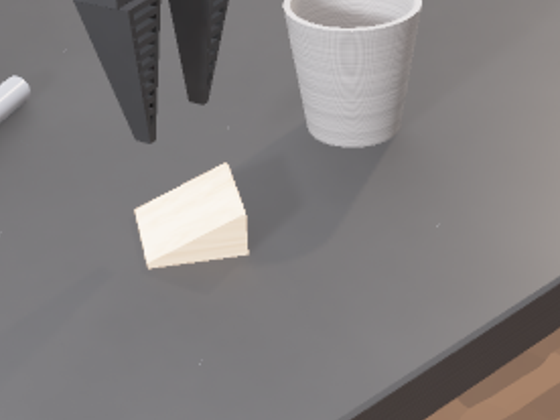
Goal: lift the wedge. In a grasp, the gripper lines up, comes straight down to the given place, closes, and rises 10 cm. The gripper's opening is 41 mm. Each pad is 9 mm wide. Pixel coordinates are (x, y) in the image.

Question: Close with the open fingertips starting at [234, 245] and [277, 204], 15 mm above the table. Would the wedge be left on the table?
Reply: Yes.
